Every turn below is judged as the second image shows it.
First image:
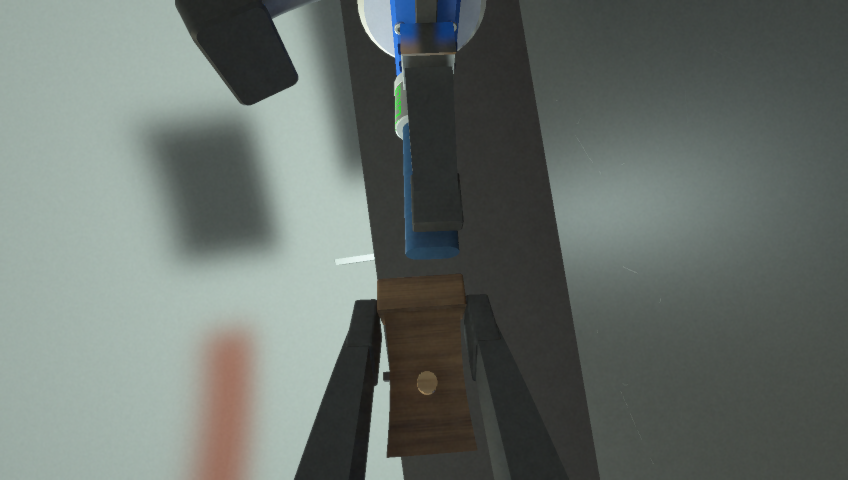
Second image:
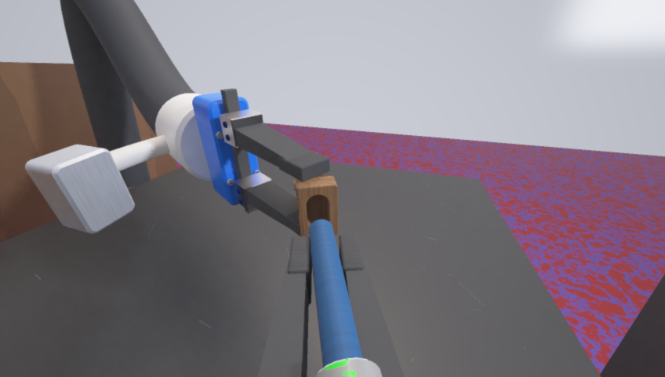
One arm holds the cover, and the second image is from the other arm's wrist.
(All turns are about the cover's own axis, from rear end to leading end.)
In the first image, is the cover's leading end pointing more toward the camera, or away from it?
Away
